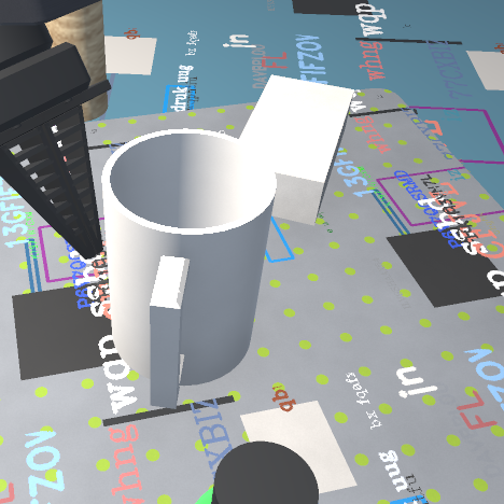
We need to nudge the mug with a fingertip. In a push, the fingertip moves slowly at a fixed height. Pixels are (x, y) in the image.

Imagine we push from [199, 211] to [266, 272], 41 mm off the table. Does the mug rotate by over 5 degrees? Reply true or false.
true
